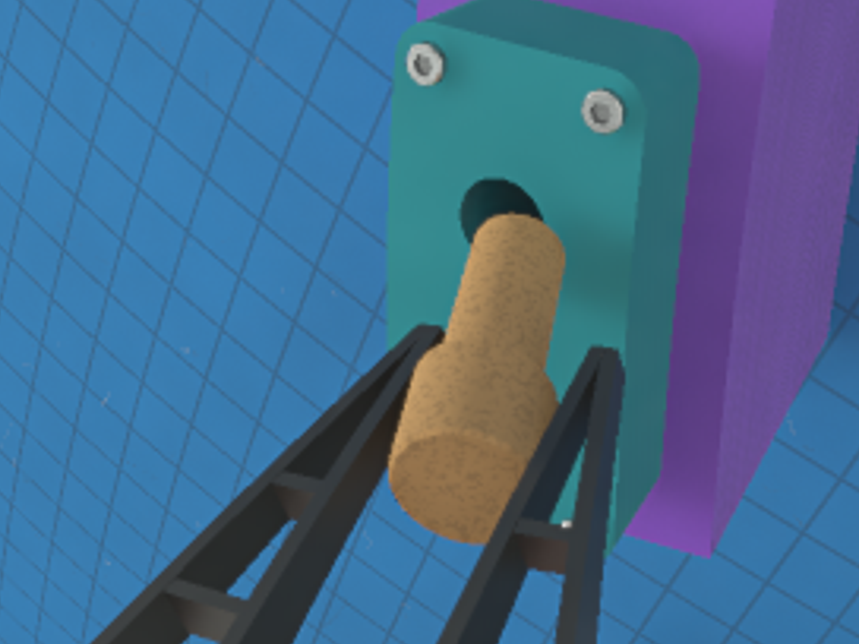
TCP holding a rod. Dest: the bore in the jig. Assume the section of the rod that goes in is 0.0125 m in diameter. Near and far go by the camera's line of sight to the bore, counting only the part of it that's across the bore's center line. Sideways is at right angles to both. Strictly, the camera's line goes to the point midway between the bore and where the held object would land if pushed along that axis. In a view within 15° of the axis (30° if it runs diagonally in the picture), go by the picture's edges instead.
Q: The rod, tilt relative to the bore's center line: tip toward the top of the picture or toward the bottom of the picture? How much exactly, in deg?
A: Up, 20°

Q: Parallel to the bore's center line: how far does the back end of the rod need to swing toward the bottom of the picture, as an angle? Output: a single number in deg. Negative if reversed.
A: -20

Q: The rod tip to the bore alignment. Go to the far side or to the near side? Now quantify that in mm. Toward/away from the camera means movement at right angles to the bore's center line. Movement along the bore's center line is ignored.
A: Far side, 1.8 mm

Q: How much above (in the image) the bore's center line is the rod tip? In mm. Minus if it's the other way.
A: -4.4

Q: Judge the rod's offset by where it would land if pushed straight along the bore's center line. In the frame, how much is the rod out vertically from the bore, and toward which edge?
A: 4.4 mm, toward the bottom edge

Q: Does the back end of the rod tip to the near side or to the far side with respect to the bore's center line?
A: Near side
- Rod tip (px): (518, 254)
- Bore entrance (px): (502, 224)
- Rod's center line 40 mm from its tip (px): (470, 466)
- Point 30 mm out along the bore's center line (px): (389, 313)
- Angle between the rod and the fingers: 15°
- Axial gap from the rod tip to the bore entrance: 3.8 mm
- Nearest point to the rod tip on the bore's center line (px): (489, 234)
